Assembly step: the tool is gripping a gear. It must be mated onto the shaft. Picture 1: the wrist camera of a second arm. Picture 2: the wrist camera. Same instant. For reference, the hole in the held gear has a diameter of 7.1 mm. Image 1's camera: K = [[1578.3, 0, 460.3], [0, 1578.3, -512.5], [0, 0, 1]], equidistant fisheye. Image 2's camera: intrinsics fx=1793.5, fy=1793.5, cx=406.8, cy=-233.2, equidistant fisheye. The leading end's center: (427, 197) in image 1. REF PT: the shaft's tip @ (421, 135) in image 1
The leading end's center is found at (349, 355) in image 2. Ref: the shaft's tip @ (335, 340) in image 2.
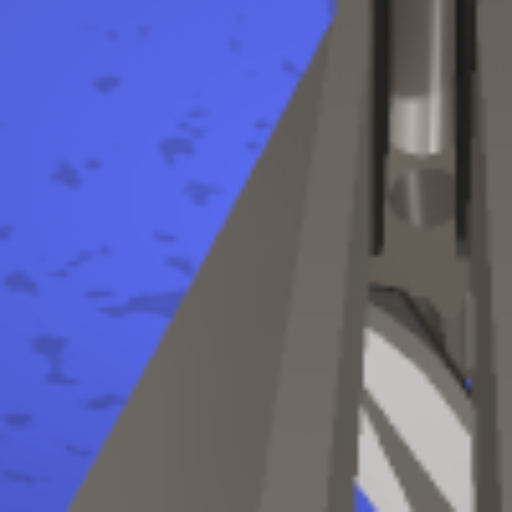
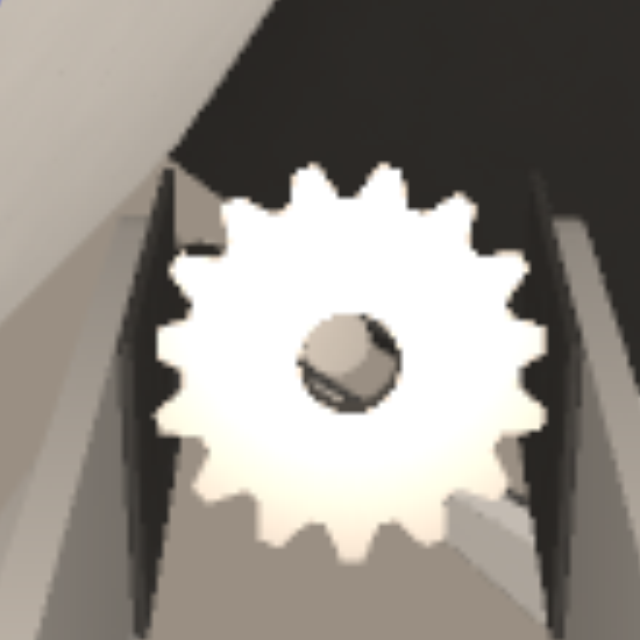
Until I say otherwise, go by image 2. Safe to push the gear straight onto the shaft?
Not yet. Tilt the gear's rear end 12° to the right and 3° toward the bottom of the picture, pivoting on its leading end. Then push it straight on.
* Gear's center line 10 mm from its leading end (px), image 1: (432, 257)
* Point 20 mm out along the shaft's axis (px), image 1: (418, 288)
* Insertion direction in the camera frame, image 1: [0.03, -0.96, -0.27]
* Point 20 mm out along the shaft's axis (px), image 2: (390, 362)
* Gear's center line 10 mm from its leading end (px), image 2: (349, 360)
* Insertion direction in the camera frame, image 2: [-0.23, 0.23, 0.94]
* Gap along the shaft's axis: 7.6 mm
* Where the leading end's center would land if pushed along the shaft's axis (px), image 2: (330, 347)
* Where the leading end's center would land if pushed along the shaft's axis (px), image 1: (428, 135)
